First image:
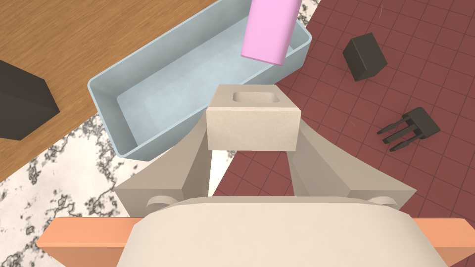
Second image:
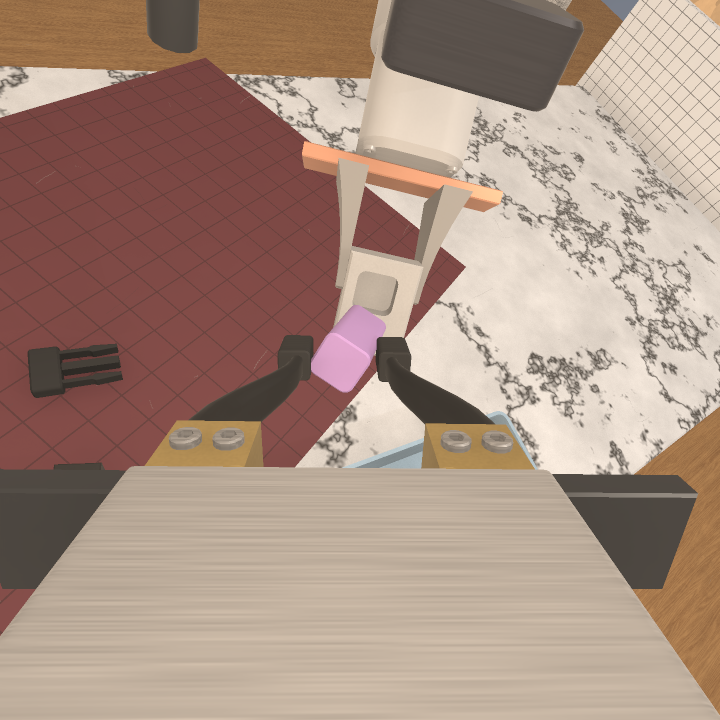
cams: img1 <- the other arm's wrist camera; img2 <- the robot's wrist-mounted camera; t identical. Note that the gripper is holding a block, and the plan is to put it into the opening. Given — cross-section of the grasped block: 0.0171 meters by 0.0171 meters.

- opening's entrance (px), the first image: (255, 96)
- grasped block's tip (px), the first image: (262, 61)
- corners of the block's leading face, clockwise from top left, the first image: (240, 56), (250, 58), (282, 66), (277, 65)
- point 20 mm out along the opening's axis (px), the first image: (257, 41)
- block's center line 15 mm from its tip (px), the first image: (272, 23)
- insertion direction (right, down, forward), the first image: [-0.01, 0.91, 0.41]
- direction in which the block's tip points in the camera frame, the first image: [-0.22, 0.90, 0.38]
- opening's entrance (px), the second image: (375, 294)
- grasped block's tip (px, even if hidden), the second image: (360, 329)
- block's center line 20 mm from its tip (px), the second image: (351, 344)
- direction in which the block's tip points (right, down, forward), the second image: [0.18, -0.34, 0.92]
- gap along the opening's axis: 12.4 mm
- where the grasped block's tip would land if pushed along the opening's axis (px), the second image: (360, 320)
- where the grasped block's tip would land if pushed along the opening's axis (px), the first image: (260, 90)
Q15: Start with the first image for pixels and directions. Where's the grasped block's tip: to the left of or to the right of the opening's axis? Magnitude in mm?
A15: 2.2 mm right
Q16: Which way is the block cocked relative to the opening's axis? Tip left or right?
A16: left
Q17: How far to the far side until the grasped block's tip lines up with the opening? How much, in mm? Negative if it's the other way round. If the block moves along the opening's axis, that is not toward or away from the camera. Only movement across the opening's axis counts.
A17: -13.4
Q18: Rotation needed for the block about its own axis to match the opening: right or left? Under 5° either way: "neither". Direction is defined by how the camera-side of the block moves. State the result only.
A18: right
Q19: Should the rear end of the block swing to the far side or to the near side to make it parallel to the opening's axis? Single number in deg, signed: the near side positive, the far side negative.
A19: 3
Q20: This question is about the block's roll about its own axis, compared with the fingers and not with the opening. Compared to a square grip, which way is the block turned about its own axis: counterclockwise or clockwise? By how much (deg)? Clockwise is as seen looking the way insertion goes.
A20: 31° clockwise
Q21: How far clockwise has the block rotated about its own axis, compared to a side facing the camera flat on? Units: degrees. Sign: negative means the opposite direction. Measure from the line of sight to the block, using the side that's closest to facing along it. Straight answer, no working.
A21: 12
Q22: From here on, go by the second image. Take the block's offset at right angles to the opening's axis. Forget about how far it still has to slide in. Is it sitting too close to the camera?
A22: No
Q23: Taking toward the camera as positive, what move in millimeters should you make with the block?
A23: 10.8 mm
